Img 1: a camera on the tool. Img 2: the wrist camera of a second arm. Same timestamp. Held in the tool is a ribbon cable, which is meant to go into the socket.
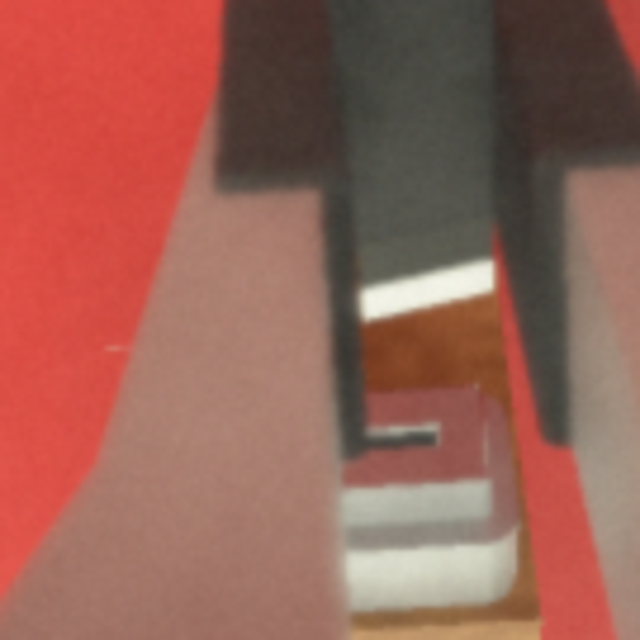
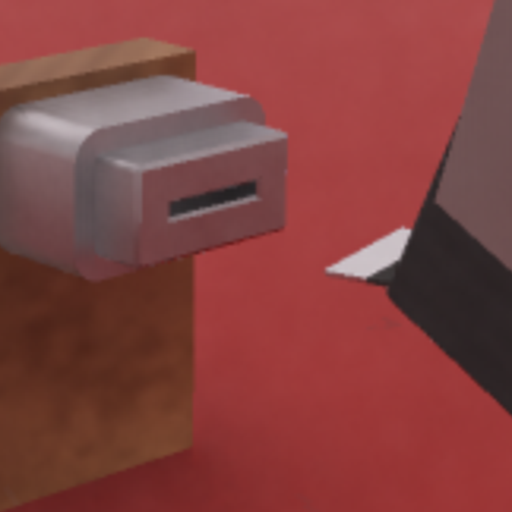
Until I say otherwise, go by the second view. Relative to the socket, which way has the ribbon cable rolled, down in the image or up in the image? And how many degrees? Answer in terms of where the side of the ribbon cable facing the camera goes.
down, 9 deg

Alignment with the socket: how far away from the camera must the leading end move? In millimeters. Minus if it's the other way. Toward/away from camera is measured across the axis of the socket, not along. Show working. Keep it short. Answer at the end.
The second view: leading end at (364, 251), socket at (215, 199)
The first view: leading end at (428, 301), socket at (374, 439)
Let g be the gap along the axis, d the offset away from the second view's camera, and s the offset downward in the second view
s ≈ 0.4 mm
In the second view it looks 11.3 mm out along the axis: 0.71 g + 0.7 d = 11.3
In the first view it looks 4.0 mm across the axis (right is positive): -0.93 d + 0.38 s = 4.0
Solving: g = 20.0 mm, d = -4.1 mm
So: +4.1

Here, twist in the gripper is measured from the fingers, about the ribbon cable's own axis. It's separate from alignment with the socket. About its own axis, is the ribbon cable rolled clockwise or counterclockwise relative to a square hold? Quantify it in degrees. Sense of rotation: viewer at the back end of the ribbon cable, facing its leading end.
counterclockwise, 9 deg

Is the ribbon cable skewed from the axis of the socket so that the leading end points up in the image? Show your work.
Leading end at (364, 251)
10 mm back along its center line: (470, 269)
If it were straight, that would be at (468, 283)
The difference has a component of 14.0 px up in the image
At about 14.51 px/mm, that's 14.0 / 14.51 = 1.0 mm
Its back end leans asin(1.0 / 10) = 6° that way, so its leading end points down in the image
So: no
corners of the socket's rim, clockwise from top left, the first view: (310, 436), (436, 428), (438, 442), (311, 451)
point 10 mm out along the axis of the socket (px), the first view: (369, 368)
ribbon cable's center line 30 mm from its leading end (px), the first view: (412, 38)
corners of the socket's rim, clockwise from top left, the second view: (172, 203), (258, 182), (258, 196), (172, 218)
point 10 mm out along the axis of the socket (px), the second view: (306, 227)
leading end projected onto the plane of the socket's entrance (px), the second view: (177, 194)
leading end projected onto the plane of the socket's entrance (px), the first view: (430, 451)

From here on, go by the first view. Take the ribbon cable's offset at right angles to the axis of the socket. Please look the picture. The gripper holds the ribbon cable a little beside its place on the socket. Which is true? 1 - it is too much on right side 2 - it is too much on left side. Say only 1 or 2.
1

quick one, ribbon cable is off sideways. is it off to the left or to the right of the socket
to the right

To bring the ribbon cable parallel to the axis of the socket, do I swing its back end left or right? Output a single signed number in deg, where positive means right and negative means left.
+1
